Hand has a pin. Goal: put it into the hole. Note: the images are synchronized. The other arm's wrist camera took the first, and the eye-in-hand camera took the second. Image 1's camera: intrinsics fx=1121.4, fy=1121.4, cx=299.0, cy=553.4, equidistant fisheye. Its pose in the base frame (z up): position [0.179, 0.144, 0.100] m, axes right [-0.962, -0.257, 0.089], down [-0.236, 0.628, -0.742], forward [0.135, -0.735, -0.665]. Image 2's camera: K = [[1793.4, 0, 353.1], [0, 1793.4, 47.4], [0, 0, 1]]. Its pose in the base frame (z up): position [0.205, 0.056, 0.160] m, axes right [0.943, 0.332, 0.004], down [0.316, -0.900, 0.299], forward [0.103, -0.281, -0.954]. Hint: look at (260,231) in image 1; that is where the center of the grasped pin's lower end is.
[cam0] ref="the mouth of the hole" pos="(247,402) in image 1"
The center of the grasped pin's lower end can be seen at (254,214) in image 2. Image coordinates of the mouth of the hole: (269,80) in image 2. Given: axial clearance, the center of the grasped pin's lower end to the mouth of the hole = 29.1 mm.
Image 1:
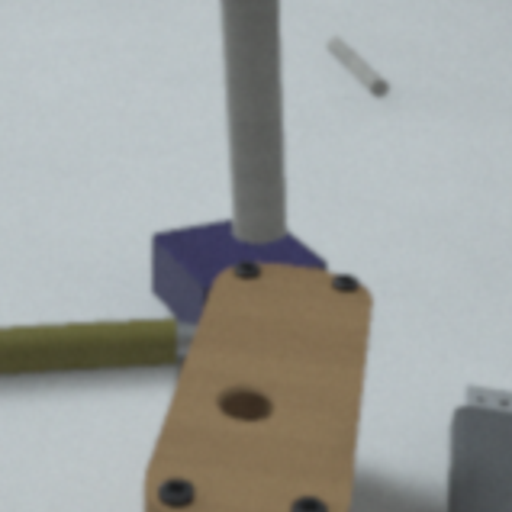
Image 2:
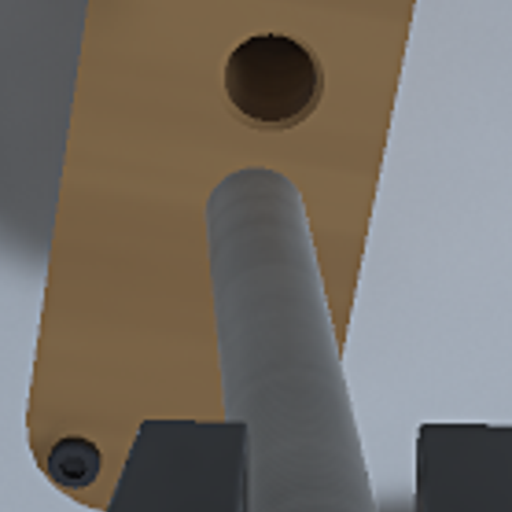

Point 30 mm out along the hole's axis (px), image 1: (261,229)
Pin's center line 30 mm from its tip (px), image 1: (250,29)
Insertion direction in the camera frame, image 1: [-0.09, 0.74, 0.66]
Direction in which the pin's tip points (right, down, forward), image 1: [0.02, 0.74, 0.67]
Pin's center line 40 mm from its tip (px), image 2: (300,487)
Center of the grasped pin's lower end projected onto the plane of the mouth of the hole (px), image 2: (269,93)
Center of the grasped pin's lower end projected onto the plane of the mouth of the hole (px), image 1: (247,398)
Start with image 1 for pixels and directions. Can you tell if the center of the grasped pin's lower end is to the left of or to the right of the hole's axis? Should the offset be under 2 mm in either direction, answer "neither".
neither
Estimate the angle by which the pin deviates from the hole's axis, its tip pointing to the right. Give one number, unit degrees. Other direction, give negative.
7
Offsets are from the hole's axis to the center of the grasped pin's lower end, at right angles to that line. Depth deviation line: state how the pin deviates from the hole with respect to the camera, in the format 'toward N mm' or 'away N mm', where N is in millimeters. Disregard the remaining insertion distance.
away 1.2 mm
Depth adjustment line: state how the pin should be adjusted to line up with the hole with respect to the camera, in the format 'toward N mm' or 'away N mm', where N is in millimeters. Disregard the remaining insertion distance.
toward 1.2 mm
